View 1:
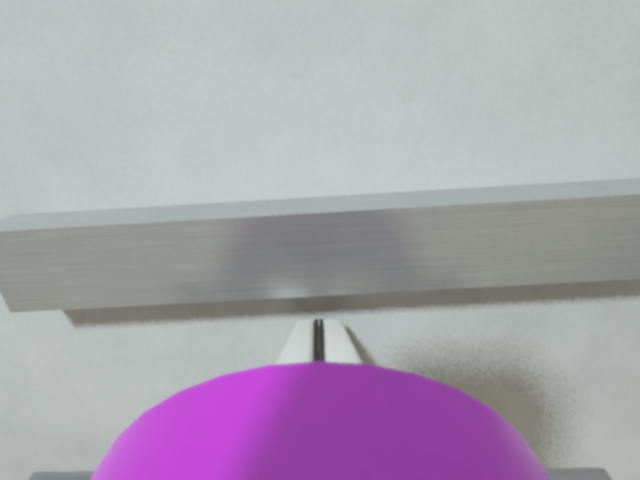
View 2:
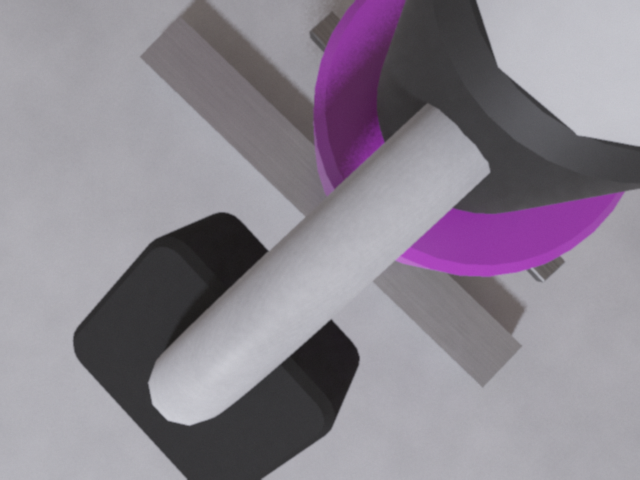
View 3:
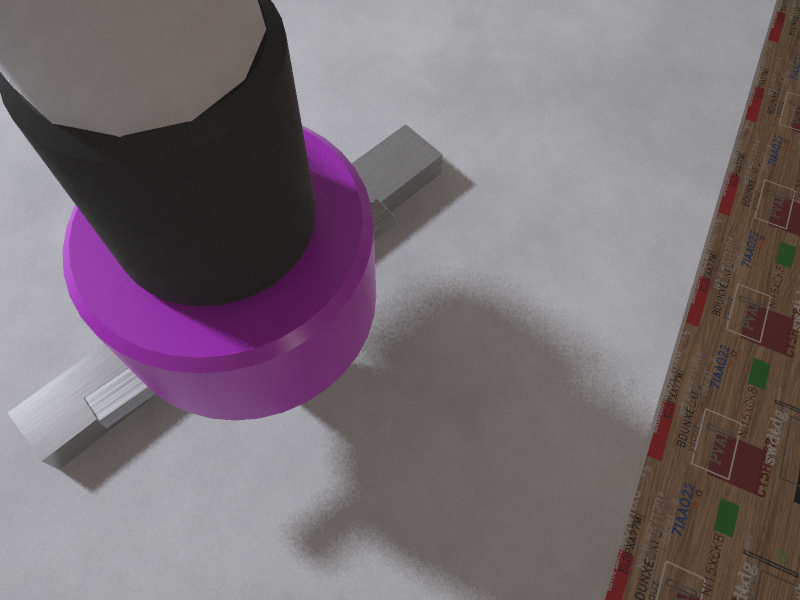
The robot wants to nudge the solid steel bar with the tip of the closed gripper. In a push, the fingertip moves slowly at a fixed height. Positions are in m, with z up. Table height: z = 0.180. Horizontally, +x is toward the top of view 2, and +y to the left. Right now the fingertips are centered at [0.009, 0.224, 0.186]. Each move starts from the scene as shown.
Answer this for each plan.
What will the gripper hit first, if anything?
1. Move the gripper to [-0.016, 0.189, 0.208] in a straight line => Nothing
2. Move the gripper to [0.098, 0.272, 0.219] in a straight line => Nothing
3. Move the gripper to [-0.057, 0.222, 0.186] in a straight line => The solid steel bar
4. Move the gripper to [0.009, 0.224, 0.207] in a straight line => Nothing
